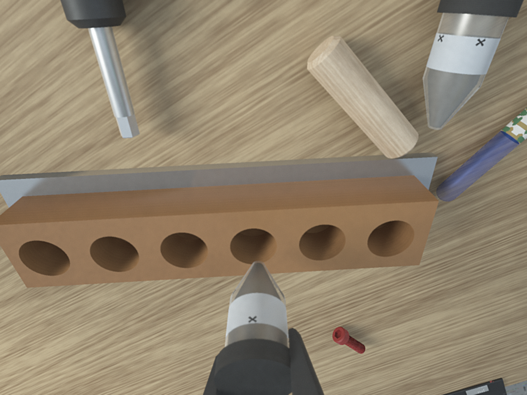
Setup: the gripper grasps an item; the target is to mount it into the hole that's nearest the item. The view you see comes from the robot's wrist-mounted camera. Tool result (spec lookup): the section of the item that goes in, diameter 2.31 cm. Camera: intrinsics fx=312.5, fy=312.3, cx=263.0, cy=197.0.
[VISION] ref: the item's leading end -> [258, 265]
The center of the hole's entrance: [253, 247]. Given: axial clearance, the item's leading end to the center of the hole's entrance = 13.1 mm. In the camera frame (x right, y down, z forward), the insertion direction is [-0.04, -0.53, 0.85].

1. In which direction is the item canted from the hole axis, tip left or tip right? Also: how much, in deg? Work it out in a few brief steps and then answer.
Tip at [258, 265]
50 mm back along its center line: [256, 373]
If it were straight, that would be at [262, 371]
The difference has a component of 5.9 px left
At about 2.98 px/mm, that's 5.9 / 2.98 = 2.0 mm
Its tail end leans asin(2.0 / 50) = 2° that way, so its tip points right
So: 2 degrees right
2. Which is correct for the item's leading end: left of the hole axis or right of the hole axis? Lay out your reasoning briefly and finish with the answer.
Tip at [258, 265], hole at [253, 247]
Gap along the axis ≈ 13.1 mm
Pushed straight in, it lands at [257, 246]
Its miss has a component of 4.2 px right
Scale that way ≈ 1.98 px/mm
Offset = 4.2 / 1.98 = 2.1 mm
So: Right
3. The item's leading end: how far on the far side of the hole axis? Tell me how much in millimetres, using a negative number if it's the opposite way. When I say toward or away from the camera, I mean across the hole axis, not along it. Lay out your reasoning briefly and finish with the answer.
Tip at [258, 265], hole at [253, 247]
Gap along the axis ≈ 13.1 mm
Pushed straight in, it lands at [257, 246]
Its miss has a component of 0.0 px farther from the camera
Scale that way ≈ 1.51 px/mm
Offset = 0.0 / 1.51 = 0.0 mm
So: 0.0
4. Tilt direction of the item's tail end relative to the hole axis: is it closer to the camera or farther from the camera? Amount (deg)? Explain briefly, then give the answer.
If it were straight, the item would be seen about 44° from end-on
It's seen about 45° from end-on
Its tail end leans 45 - 44 = 1° farther from the camera, so its tip points closer to the camera
So: 1 degree farther
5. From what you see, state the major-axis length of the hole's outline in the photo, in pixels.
47
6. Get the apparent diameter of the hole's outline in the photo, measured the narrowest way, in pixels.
36
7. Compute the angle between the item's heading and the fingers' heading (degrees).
0
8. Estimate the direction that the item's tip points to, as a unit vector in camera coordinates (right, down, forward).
[0.00, -0.55, 0.84]
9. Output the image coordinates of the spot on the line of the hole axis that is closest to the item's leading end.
[253, 265]
